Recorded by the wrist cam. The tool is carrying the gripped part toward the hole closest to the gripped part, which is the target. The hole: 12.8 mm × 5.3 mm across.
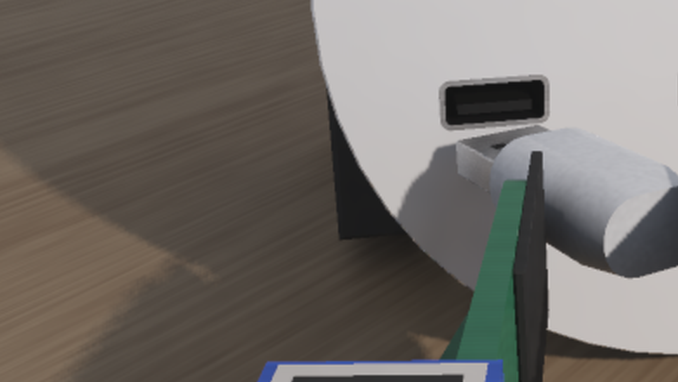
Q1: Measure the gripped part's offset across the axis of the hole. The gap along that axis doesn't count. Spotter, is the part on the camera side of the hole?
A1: No

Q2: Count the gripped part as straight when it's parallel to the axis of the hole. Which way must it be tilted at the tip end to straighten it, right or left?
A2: right

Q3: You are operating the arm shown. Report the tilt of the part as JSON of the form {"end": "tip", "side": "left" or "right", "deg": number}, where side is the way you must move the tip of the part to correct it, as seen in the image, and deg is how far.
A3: {"end": "tip", "side": "right", "deg": 20}
